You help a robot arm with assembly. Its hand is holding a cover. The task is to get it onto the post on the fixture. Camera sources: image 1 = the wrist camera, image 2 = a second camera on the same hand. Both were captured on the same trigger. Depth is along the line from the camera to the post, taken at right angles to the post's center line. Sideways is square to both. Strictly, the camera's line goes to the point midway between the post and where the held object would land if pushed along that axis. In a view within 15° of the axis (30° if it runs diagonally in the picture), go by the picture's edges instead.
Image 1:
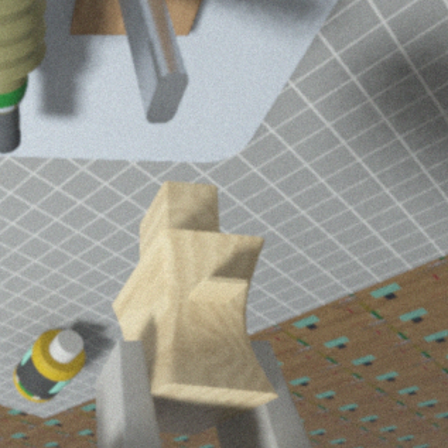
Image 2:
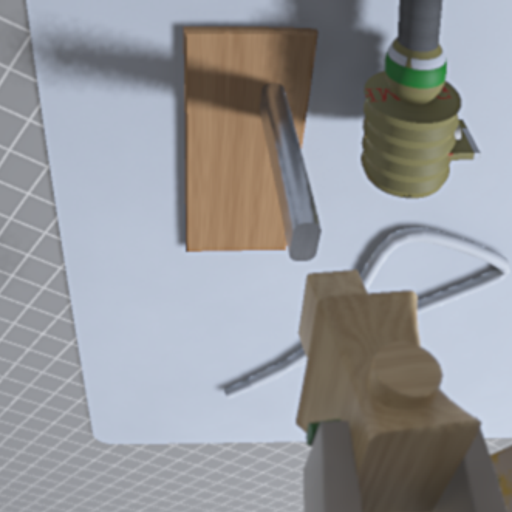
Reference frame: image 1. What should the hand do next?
Swing the cover's back end 9.7° to the right and 5.0° toward the viewer, pivoting on its leading end. Shift the cover 3.5 mm to the right and 7.1 mm toward the viewer. Then push it straight on.
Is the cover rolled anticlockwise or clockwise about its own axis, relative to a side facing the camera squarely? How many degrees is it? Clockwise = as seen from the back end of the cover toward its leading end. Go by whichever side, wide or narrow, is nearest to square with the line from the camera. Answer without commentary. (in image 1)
Clockwise, 20.6°
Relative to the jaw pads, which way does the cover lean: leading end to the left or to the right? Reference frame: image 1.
Right
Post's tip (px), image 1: (166, 99)
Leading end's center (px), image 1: (176, 206)
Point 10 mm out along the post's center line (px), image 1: (174, 130)
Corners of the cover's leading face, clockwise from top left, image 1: (164, 179), (218, 184), (186, 229), (139, 225)
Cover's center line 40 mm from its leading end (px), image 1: (181, 379)
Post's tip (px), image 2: (305, 242)
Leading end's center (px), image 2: (326, 302)
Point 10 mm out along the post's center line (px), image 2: (311, 273)
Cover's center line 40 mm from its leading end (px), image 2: (388, 458)
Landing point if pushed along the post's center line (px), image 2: (308, 219)
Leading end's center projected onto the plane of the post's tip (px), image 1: (156, 127)
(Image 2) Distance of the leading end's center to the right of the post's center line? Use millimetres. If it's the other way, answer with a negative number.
+2.0
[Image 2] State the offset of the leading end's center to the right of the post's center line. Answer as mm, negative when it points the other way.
+2.0
